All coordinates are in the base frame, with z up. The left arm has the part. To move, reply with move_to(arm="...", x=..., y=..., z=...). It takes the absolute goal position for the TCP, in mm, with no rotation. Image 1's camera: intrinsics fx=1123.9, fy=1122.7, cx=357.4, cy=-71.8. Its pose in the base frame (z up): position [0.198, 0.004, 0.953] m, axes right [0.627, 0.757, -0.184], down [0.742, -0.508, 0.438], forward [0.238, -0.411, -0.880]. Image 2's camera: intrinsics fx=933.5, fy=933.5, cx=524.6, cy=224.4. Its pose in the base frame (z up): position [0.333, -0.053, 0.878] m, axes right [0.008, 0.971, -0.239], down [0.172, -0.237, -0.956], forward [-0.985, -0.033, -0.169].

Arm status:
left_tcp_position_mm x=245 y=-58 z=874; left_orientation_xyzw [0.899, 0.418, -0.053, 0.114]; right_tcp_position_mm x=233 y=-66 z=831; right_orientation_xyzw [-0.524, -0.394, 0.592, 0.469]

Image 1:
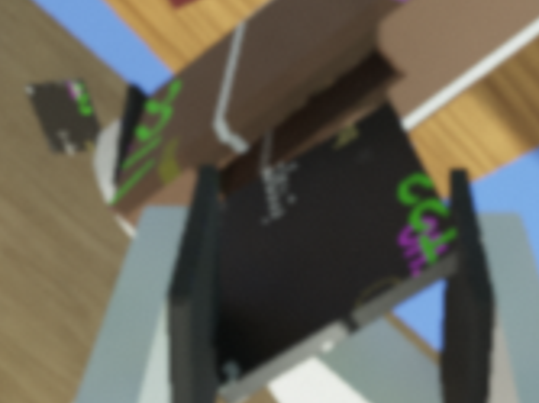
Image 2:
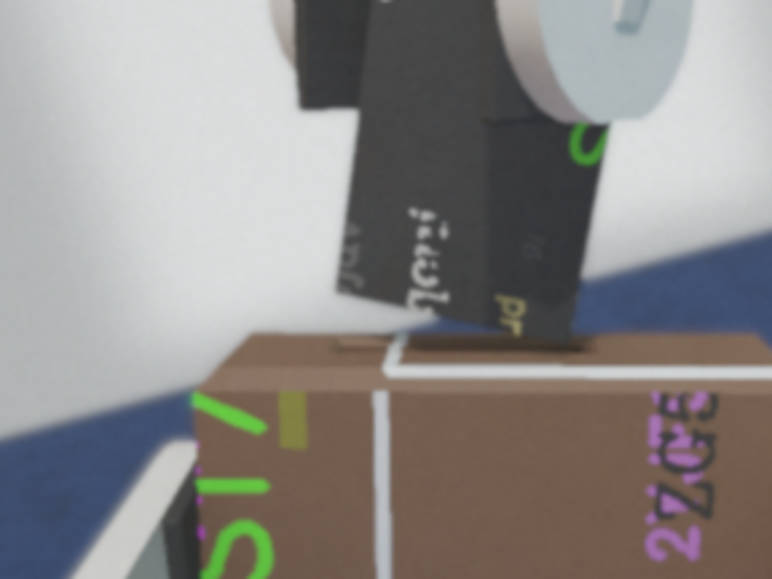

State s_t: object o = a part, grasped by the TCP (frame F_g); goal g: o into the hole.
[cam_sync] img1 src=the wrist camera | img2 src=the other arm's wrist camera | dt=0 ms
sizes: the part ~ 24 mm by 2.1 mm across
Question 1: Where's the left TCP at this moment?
x=245 y=-58 z=874

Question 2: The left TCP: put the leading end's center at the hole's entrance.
move_to(arm="left", x=243, y=-58, z=870)

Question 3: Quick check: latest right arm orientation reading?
[-0.524, -0.394, 0.592, 0.469]
